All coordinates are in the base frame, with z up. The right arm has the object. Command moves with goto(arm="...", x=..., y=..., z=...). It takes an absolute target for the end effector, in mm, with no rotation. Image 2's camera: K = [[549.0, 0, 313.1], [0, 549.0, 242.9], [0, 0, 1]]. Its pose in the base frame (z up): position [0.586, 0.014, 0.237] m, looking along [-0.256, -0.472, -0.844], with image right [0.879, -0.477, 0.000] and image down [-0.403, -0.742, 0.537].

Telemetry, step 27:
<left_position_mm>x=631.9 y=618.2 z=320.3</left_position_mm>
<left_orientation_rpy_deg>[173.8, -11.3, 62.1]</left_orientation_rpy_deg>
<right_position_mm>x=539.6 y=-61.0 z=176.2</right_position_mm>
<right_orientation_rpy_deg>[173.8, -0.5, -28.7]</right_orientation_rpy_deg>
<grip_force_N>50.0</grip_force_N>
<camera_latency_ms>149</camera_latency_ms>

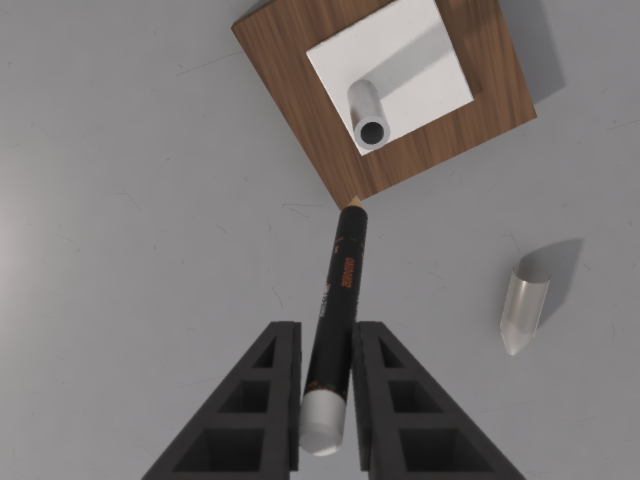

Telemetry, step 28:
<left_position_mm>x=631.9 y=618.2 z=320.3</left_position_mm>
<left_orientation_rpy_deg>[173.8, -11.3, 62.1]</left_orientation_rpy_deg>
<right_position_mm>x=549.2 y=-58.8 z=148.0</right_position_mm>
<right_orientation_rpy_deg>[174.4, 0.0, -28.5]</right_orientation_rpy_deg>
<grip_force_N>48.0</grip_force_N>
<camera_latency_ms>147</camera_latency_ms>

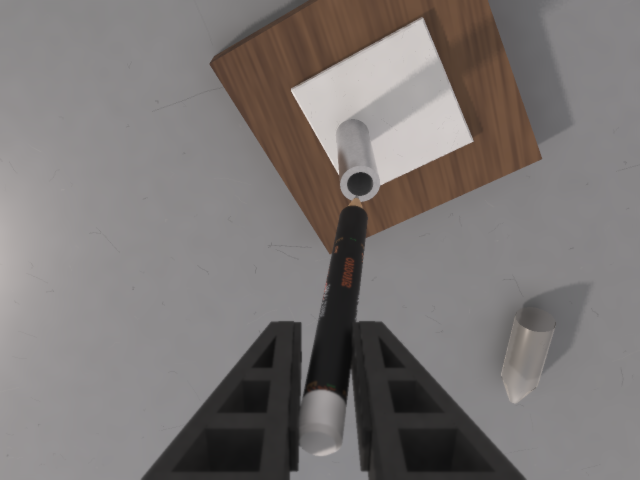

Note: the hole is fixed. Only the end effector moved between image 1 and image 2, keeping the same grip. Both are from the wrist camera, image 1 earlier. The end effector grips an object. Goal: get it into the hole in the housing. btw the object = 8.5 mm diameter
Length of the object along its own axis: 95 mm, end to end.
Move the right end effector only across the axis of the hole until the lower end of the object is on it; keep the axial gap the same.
goto(arm="right", x=549.3, y=-63.8, z=148.0)
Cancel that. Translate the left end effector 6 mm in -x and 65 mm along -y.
goto(arm="left", x=625.9, y=553.2, z=320.3)
